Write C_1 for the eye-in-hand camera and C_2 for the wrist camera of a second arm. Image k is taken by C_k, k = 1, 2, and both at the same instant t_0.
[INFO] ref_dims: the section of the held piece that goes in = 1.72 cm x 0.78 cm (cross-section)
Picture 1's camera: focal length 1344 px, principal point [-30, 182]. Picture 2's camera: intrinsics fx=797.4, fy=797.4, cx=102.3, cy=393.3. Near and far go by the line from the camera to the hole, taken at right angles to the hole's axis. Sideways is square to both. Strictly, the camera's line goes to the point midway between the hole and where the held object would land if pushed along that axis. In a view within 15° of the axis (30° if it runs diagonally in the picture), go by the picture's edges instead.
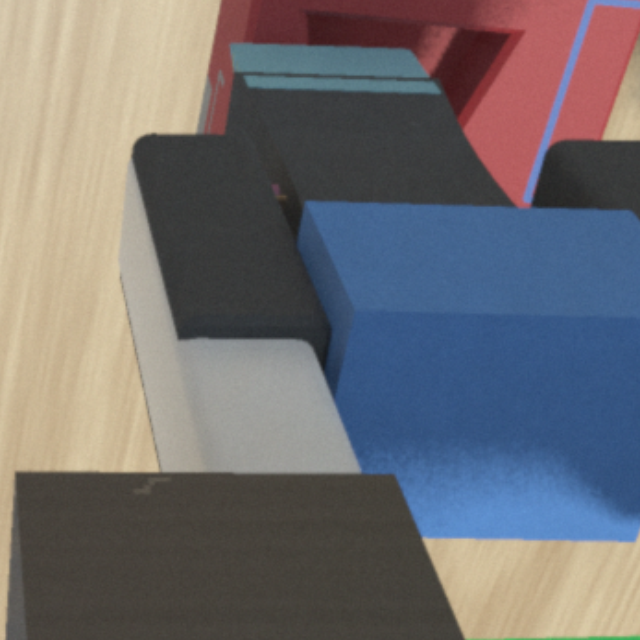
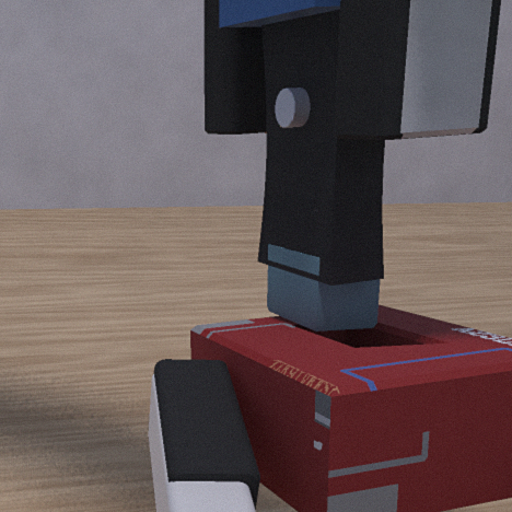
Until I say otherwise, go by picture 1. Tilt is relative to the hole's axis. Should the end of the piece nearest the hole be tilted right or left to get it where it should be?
right
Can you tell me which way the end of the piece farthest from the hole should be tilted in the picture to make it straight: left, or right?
Left
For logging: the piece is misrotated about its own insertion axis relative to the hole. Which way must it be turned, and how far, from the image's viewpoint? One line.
clockwise 2 degrees
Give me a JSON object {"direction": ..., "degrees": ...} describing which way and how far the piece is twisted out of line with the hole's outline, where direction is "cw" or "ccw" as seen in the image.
{"direction": "ccw", "degrees": 2}
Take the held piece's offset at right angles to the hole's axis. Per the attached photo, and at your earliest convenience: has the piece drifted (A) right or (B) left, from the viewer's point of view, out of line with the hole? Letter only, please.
B
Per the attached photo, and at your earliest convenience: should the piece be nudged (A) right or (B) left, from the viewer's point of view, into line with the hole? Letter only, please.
A
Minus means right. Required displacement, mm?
-7.6 mm
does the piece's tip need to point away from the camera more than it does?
yes
